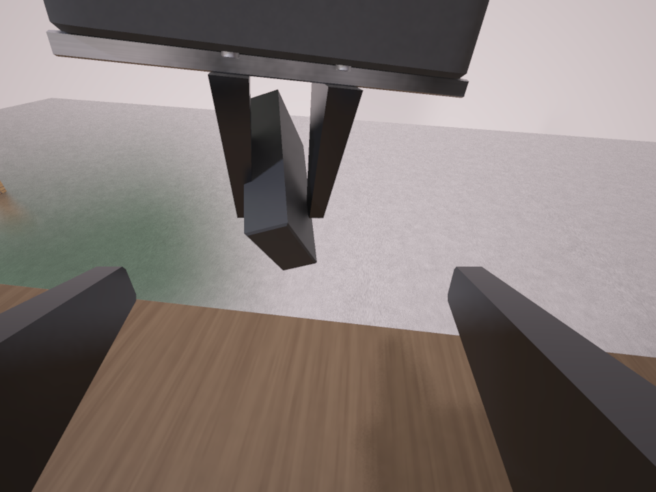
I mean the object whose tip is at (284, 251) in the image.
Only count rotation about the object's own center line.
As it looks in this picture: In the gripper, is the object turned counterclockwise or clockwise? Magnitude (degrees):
Counterclockwise, 25.6°
